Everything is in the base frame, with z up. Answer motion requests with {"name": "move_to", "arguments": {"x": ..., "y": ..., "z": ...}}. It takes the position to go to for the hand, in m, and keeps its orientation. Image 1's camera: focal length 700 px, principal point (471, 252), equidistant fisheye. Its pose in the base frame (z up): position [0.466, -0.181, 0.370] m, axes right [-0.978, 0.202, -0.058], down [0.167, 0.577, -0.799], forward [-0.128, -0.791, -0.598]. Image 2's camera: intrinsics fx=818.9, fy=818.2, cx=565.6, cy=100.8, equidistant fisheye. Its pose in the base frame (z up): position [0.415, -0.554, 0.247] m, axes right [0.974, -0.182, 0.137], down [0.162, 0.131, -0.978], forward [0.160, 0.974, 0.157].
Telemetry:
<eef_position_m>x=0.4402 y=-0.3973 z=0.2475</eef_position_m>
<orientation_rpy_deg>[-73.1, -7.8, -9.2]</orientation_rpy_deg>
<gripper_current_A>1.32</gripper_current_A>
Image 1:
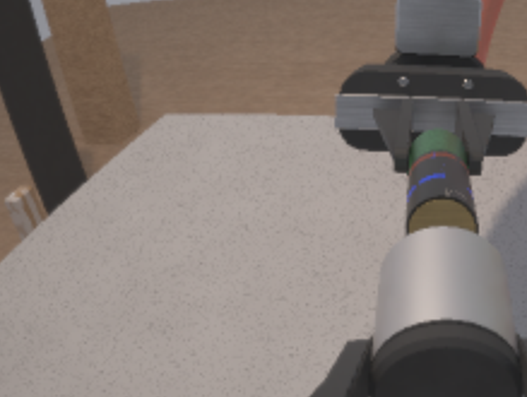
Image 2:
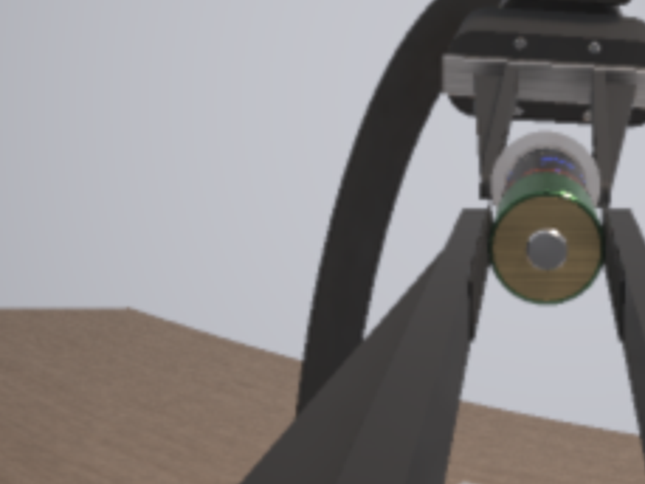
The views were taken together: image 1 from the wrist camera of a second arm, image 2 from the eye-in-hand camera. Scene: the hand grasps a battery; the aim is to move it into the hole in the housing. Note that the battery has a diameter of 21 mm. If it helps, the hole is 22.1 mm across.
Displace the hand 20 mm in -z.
{"name": "move_to", "arguments": {"x": 0.4402, "y": -0.3973, "z": 0.2275}}

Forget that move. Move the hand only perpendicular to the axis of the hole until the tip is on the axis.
{"name": "move_to", "arguments": {"x": 0.4400, "y": -0.3973, "z": 0.2495}}

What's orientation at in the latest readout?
[-73.1, -7.8, -9.2]
